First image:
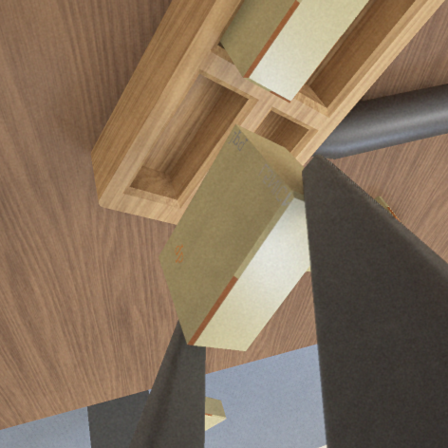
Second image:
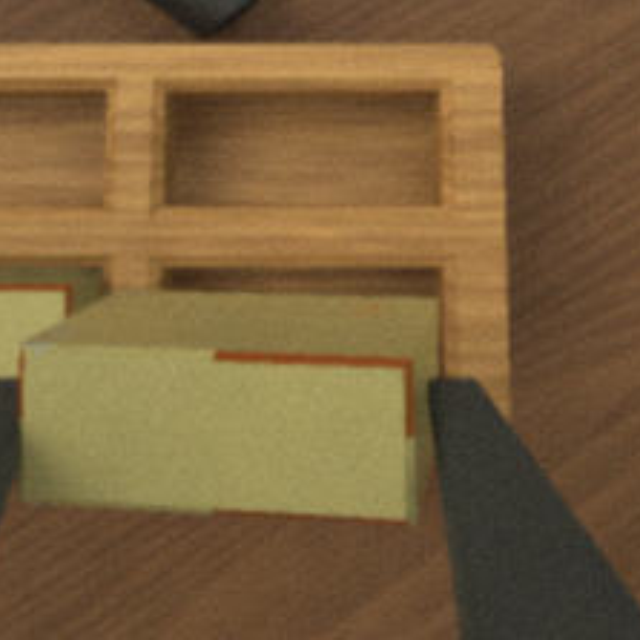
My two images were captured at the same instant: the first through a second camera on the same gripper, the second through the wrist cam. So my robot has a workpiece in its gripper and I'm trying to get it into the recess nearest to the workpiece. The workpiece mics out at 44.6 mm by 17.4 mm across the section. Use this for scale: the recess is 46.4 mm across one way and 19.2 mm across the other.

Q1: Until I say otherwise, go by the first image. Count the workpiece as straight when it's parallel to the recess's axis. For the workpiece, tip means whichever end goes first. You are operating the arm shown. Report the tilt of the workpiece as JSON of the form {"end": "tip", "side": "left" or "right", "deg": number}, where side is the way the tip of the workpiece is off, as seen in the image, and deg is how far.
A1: {"end": "tip", "side": "left", "deg": 5}
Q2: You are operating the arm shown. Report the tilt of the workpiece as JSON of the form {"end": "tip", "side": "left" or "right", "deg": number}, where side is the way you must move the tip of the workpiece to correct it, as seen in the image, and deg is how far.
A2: {"end": "tip", "side": "right", "deg": 5}
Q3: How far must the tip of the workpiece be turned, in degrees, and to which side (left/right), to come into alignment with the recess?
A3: 5 degrees, right
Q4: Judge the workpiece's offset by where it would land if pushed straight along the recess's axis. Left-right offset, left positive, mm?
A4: -2.6 mm
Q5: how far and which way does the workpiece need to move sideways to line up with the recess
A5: 2.6 mm left
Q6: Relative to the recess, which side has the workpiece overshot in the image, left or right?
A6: Right
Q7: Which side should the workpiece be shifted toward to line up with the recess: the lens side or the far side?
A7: the far side
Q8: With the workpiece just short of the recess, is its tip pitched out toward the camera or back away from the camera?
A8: Back away from the camera
